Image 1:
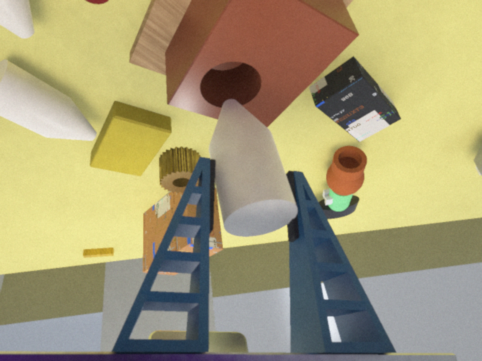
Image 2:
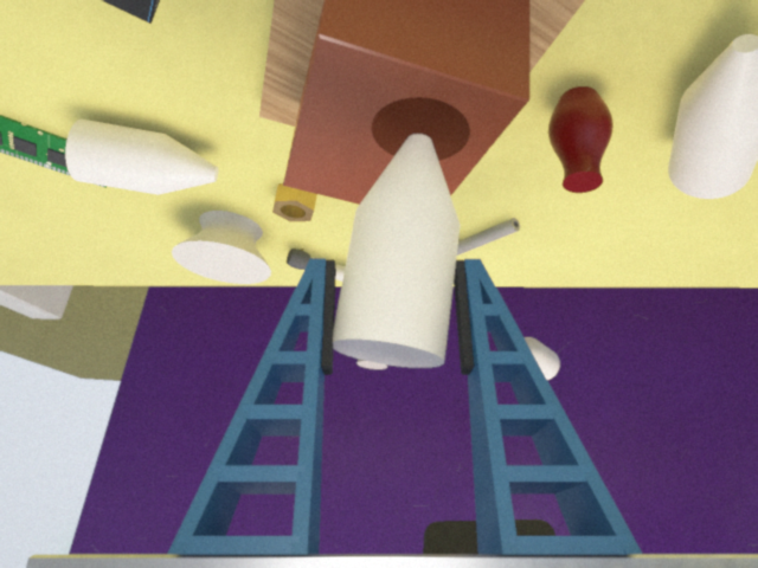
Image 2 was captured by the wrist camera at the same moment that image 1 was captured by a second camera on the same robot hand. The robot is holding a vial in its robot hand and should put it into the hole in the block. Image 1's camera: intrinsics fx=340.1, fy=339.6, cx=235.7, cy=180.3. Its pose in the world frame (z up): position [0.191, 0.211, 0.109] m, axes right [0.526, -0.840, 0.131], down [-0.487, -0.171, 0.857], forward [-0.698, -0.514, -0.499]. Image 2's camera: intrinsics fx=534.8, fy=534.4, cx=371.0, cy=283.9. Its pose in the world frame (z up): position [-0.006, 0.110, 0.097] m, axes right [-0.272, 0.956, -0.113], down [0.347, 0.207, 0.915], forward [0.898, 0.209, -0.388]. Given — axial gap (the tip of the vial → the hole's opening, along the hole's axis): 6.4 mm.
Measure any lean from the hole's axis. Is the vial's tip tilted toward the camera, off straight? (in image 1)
No.

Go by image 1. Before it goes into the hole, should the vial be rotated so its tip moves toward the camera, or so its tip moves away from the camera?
It should be rotated so its tip moves toward the camera.

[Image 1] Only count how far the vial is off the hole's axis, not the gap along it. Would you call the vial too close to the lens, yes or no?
No

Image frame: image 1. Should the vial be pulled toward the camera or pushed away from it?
pulled

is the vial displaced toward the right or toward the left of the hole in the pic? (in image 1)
toward the left

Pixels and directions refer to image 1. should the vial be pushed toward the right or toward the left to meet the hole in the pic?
toward the right

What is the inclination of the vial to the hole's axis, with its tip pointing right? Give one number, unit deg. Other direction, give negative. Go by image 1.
-4

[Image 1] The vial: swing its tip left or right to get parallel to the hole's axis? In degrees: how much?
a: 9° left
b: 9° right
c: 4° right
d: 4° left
c

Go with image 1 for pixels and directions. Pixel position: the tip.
(230, 104)

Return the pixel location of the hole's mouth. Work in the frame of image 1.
(230, 86)

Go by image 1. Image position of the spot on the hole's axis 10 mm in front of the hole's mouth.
(233, 103)

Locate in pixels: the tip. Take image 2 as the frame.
(419, 141)

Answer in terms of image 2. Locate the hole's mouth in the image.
(420, 132)

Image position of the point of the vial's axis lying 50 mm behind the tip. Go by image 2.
(391, 326)

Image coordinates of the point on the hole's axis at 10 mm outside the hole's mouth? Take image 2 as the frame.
(417, 162)

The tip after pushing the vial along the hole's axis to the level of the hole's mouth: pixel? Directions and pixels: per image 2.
(421, 121)

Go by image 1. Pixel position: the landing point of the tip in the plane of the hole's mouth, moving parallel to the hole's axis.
(228, 93)

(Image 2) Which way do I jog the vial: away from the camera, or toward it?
away

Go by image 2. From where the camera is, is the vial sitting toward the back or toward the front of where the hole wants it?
front

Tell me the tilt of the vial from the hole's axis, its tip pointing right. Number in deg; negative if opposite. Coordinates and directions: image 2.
3

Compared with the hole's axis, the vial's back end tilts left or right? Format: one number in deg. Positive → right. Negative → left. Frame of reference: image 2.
-3
